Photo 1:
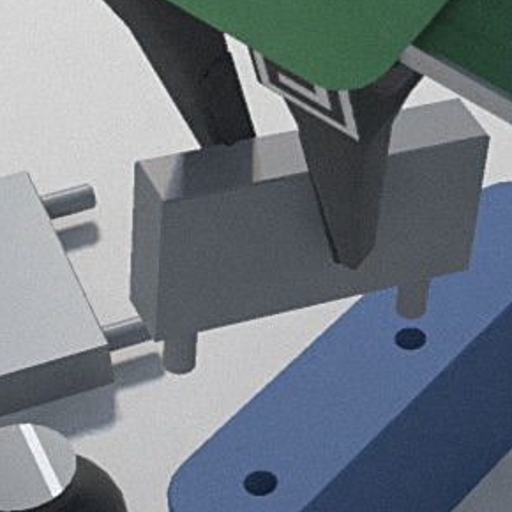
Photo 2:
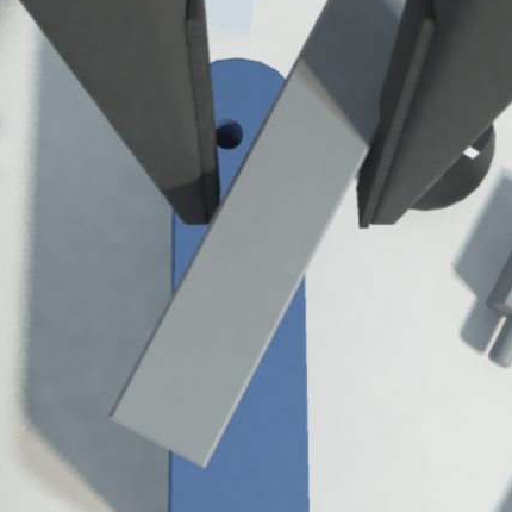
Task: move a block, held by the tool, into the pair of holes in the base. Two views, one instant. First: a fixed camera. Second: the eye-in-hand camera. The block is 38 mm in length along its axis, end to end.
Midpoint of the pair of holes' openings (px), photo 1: (337, 408)
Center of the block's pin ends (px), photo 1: (297, 337)
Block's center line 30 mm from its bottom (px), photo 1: (312, 189)
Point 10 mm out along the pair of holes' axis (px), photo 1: (334, 366)
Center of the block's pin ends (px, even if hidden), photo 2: (264, 210)
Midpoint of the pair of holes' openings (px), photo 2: (227, 249)
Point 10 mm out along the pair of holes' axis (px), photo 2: (232, 242)
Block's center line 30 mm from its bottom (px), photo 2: (279, 198)
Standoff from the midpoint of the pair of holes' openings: 17.1 mm
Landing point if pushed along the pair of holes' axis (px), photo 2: (252, 226)
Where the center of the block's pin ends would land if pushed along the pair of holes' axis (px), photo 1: (302, 412)

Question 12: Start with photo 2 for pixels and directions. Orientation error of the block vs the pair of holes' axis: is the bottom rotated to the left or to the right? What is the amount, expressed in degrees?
Right, 4.3°

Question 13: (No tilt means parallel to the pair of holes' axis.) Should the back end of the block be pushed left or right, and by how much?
Right, 4.3°

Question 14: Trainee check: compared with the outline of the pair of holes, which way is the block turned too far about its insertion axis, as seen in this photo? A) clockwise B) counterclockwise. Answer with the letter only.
A

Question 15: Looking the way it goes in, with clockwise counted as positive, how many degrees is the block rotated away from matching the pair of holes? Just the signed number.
+27.4

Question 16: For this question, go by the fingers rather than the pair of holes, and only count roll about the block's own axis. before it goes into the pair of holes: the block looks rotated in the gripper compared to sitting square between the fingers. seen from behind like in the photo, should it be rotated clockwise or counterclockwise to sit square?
counterclockwise

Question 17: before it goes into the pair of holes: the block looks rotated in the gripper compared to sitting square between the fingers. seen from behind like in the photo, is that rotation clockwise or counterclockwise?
clockwise

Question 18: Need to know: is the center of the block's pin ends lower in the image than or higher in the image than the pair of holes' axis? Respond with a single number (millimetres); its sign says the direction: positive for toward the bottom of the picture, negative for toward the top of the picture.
-3.9

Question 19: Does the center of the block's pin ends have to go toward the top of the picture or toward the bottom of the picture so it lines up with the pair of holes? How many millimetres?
Down, 3.9 mm

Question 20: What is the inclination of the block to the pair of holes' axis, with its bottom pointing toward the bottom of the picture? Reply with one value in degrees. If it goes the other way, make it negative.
-7.0

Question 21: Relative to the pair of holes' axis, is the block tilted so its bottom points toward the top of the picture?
Yes

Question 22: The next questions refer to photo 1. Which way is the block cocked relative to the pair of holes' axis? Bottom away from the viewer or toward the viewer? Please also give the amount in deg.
Toward, 2.5°
